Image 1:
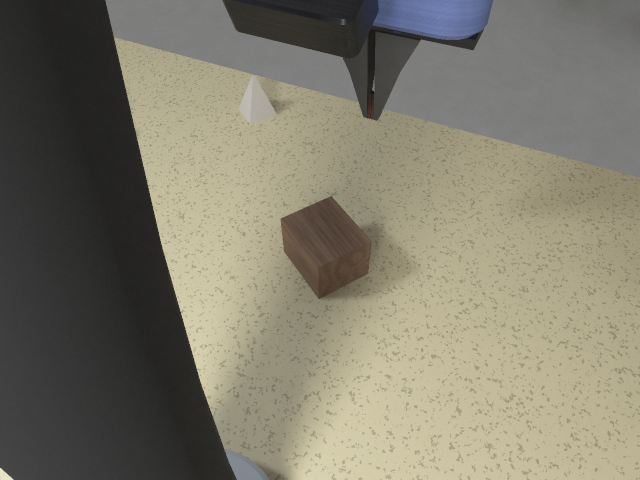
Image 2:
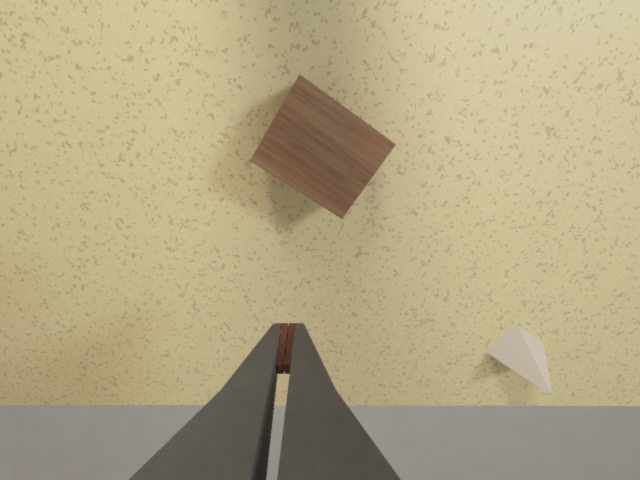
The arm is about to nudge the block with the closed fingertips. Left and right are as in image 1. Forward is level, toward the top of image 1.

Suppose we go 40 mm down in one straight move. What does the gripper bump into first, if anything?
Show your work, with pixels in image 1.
Path of the gripper's tip: (371, 117) to (367, 162)
Height above the table: 115 mm to 74 mm
Nothing is in the way.
Answer: Nothing
